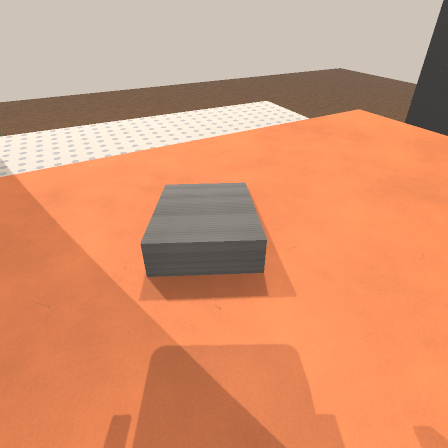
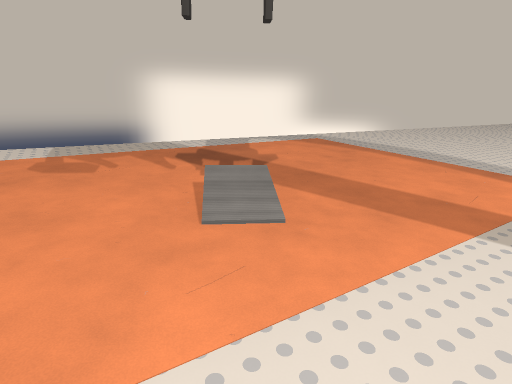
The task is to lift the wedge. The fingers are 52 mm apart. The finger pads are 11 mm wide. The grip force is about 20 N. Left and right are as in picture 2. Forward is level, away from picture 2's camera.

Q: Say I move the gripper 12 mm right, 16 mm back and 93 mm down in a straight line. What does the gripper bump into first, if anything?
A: Nothing
